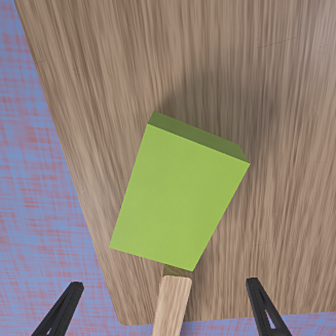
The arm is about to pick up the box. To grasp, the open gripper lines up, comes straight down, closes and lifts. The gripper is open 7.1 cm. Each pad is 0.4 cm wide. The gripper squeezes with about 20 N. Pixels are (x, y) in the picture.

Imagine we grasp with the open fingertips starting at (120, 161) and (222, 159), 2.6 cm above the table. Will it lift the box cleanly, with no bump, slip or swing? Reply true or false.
false
